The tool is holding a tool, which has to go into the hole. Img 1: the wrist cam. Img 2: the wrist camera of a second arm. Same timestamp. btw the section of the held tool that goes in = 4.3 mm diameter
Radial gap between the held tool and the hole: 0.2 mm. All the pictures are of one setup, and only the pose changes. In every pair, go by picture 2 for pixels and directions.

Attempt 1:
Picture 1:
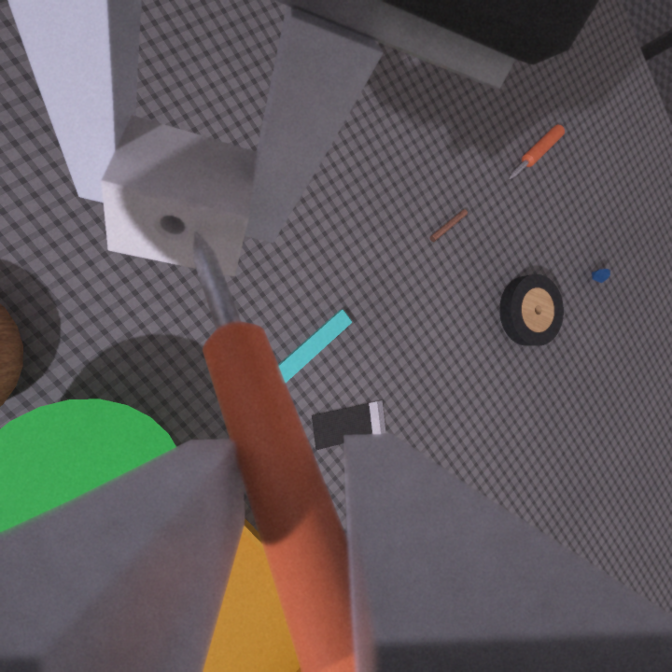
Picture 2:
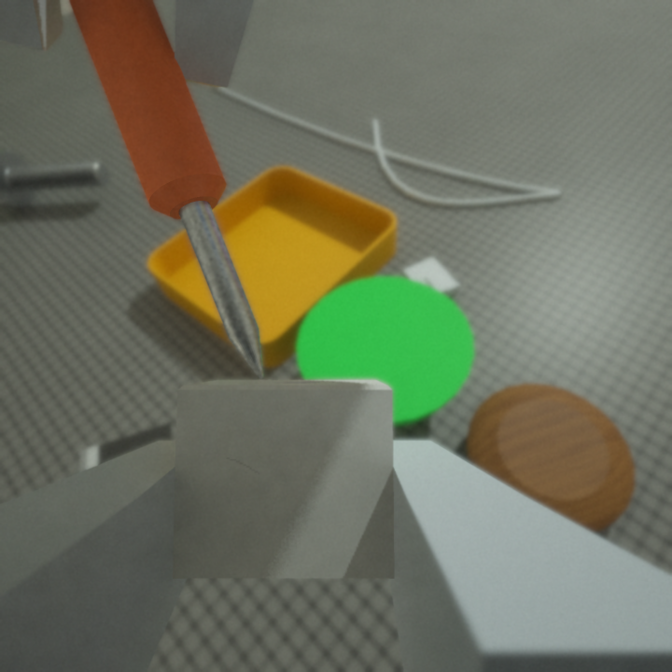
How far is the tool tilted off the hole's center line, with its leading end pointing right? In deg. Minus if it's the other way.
22

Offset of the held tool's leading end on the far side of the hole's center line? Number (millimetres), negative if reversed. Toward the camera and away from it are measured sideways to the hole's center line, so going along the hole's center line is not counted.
-0.1

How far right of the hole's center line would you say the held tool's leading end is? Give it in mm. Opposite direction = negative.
-4.6

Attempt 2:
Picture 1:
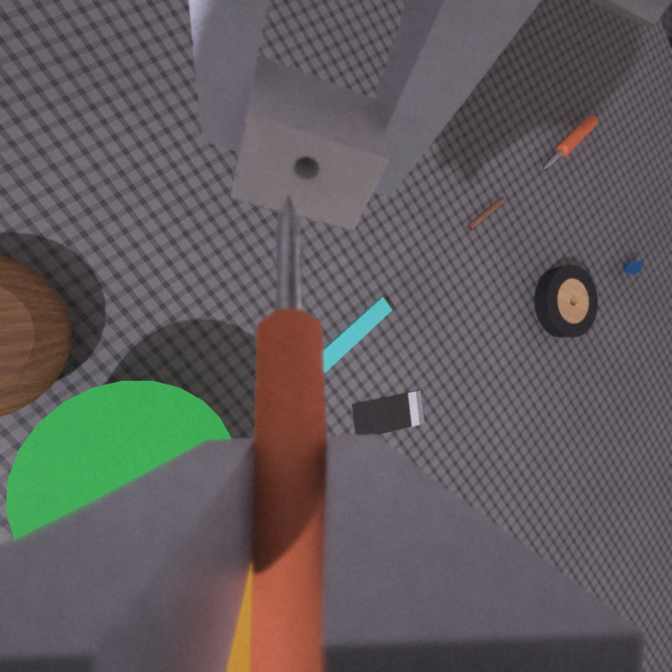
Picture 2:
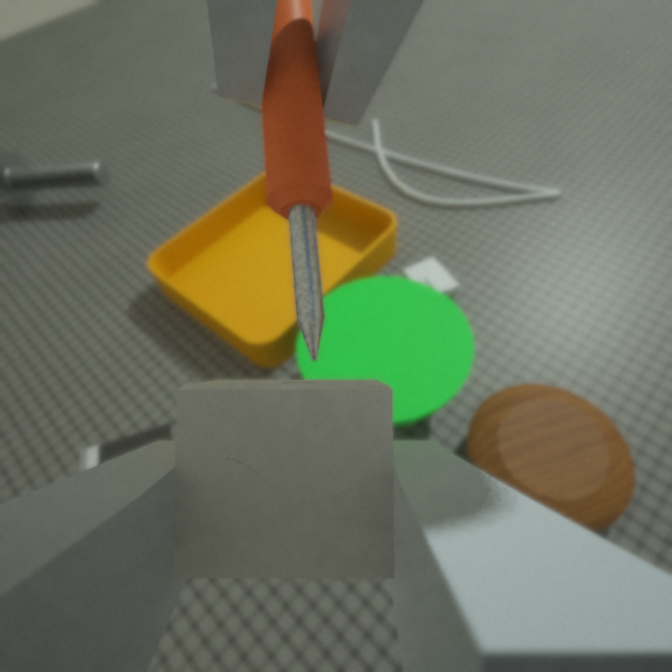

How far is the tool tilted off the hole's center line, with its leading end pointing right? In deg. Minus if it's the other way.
5

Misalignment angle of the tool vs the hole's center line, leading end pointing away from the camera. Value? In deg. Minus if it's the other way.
-13

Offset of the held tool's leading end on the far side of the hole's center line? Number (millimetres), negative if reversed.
4.0

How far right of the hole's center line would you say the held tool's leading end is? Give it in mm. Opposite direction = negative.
2.5

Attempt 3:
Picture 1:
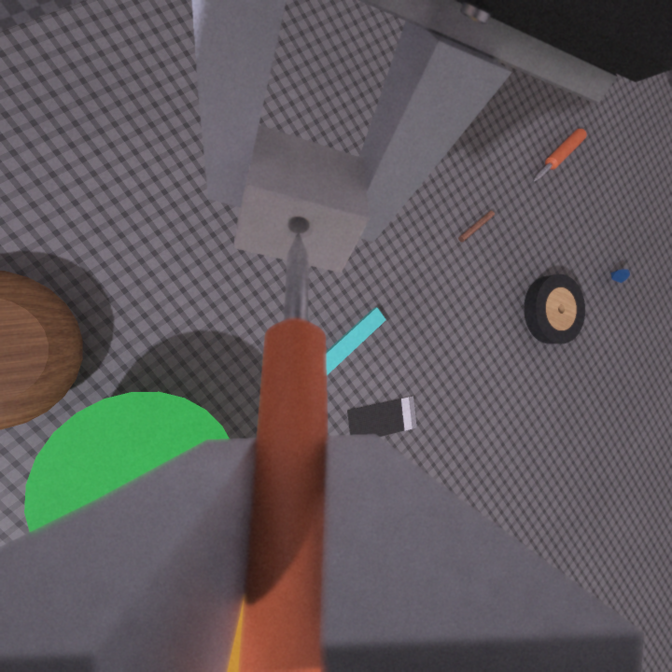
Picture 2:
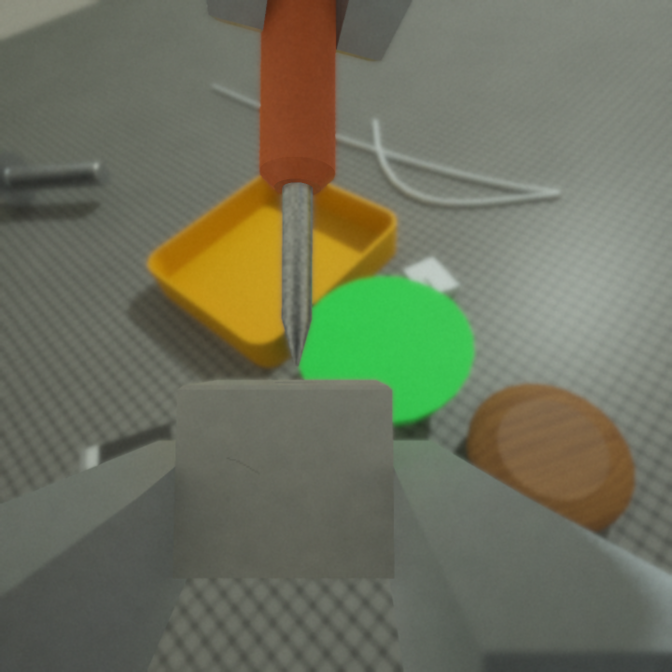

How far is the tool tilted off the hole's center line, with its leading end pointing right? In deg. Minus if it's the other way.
0

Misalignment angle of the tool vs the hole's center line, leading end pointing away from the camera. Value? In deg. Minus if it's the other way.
0

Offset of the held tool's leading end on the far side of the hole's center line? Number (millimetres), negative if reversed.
0.0

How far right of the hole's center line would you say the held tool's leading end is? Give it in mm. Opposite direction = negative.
0.0
